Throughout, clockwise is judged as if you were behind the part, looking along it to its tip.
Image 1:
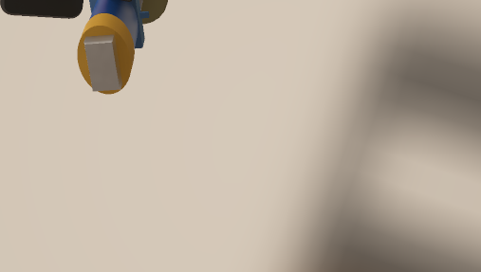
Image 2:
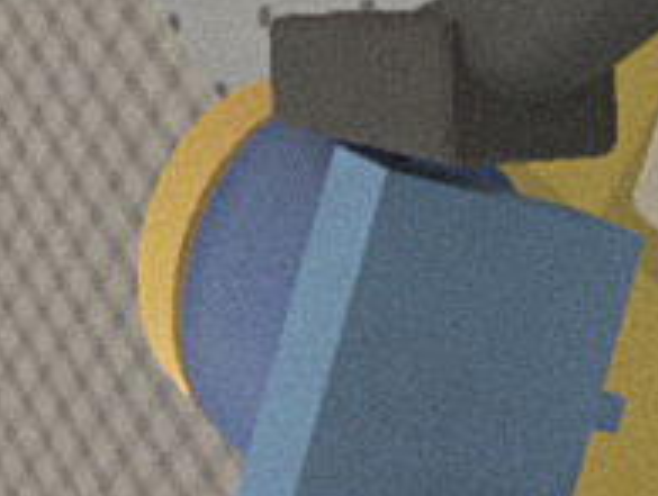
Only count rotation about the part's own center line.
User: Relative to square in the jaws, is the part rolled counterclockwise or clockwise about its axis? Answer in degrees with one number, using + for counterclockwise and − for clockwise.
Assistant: -17
